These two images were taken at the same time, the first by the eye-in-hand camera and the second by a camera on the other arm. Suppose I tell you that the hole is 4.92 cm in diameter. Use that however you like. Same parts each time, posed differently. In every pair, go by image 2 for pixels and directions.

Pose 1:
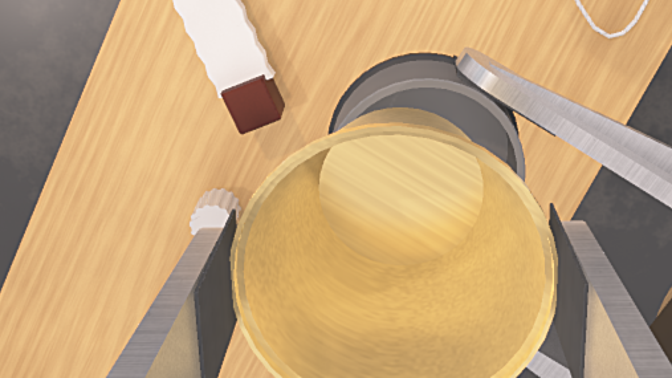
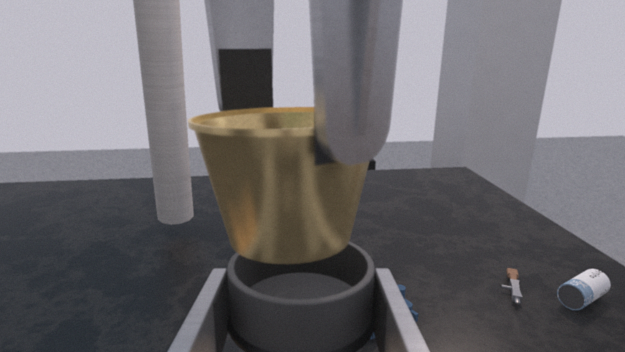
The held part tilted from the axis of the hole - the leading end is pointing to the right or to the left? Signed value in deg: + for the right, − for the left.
1
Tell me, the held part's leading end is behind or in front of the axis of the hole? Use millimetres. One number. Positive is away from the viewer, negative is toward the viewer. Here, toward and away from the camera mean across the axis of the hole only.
5
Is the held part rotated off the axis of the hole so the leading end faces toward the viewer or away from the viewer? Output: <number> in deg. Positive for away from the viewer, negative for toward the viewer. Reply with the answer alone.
-2
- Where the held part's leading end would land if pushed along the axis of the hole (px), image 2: [290, 255]
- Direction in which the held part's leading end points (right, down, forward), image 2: [0.02, 0.96, 0.26]

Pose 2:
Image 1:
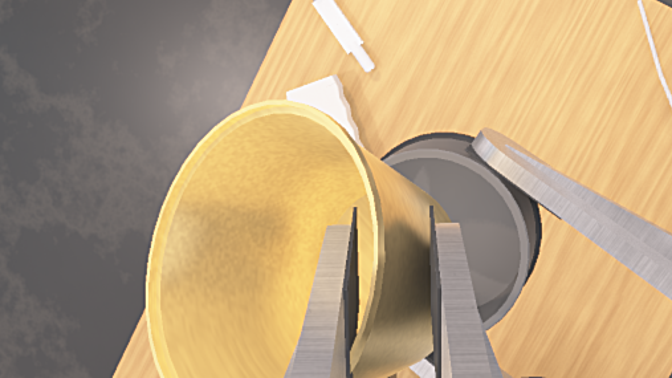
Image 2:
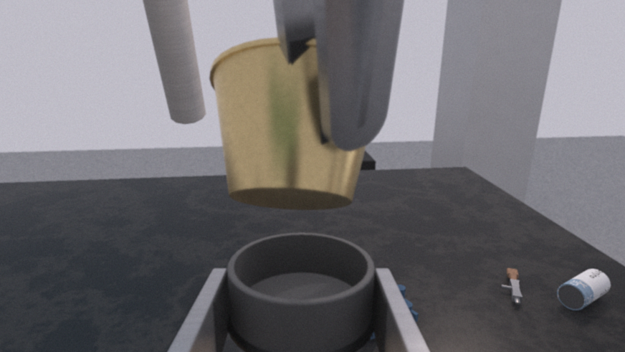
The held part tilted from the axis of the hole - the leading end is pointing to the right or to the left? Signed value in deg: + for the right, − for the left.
-3
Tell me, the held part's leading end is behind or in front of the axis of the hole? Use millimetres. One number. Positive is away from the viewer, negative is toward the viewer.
5
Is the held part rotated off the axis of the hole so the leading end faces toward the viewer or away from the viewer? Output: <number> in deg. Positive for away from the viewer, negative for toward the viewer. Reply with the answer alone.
-30
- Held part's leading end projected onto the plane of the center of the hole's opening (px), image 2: [291, 256]
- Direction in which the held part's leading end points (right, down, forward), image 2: [-0.05, 0.97, -0.22]
